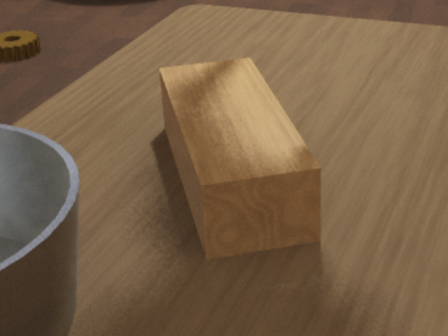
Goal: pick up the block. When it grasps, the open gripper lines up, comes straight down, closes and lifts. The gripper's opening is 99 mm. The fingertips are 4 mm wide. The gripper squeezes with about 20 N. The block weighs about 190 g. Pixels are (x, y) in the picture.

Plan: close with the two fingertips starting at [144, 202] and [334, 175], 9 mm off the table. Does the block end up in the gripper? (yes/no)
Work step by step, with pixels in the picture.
Way in: clear.
The fingers overlap it by 31 mm from their tips.
Width at the pads: 54 mm
Once gripped, the pads press on it head-on.
Weight: about 190 g
Center of mass: [231, 145], 27 mm horizontally from the middle of where it's gripped
The pads can hold that.
Answer: yes
